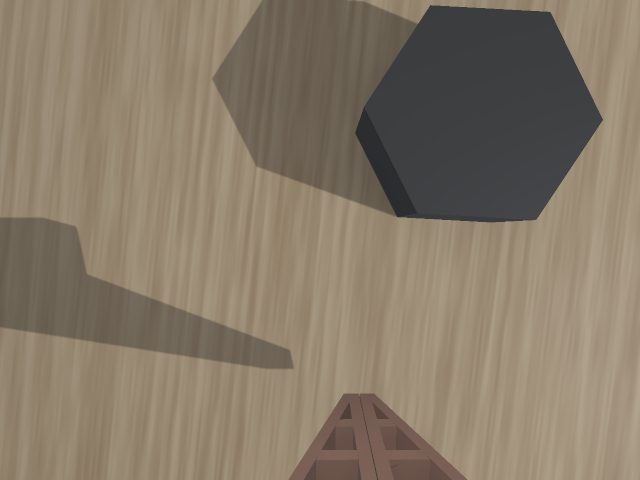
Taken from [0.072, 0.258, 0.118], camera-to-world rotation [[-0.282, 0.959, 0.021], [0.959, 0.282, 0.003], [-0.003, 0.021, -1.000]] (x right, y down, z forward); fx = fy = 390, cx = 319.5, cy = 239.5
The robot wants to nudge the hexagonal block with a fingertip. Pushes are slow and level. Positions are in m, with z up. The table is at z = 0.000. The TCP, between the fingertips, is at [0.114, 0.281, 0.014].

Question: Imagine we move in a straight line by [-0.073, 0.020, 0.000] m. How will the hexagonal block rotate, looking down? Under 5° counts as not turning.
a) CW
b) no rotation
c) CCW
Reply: c
